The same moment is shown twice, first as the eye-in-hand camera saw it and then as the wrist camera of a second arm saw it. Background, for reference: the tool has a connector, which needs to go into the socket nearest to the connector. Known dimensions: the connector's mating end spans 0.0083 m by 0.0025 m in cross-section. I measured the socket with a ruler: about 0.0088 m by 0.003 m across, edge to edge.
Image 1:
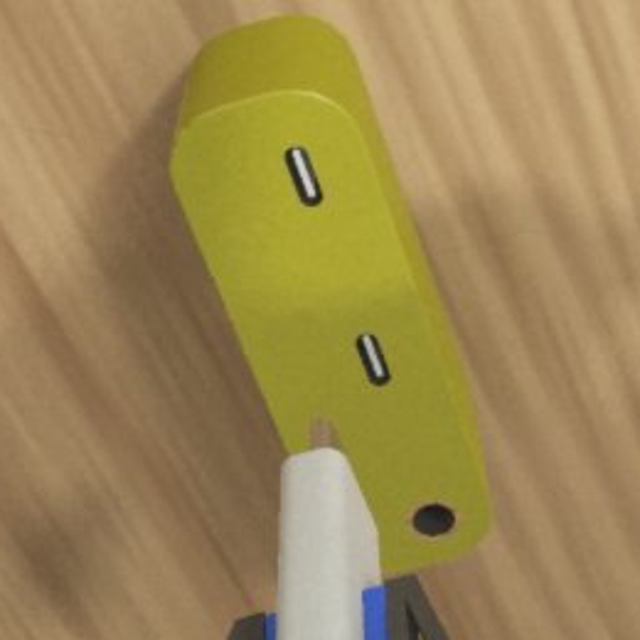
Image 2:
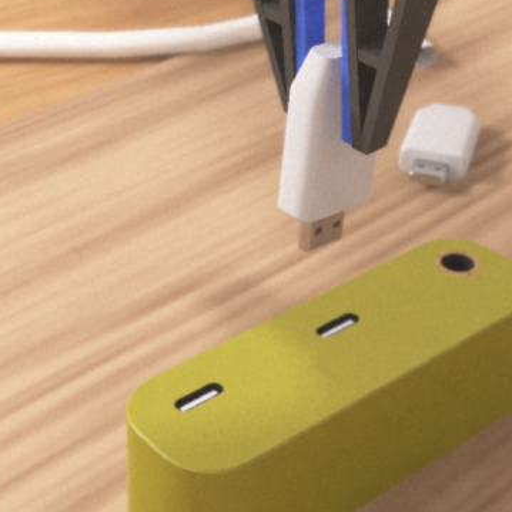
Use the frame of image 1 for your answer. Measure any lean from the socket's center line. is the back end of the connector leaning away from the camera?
yes
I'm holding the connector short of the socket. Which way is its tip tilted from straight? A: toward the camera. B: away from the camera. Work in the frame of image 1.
A
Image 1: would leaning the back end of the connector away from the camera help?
no
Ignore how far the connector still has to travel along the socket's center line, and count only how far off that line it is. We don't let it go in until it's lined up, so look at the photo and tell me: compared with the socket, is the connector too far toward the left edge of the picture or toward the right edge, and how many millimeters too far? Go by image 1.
Toward the left edge, 5.7 mm
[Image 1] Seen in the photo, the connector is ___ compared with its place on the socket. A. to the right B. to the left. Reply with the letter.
B
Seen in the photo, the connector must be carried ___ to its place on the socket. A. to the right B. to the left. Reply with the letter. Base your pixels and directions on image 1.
A
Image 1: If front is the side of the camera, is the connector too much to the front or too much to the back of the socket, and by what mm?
Too much to the front, 7.3 mm.
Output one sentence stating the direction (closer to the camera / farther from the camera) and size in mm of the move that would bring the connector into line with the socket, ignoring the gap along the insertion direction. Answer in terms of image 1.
Move it 7.3 mm farther from the camera.
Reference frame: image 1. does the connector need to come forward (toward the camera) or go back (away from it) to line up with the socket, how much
back, 7.3 mm
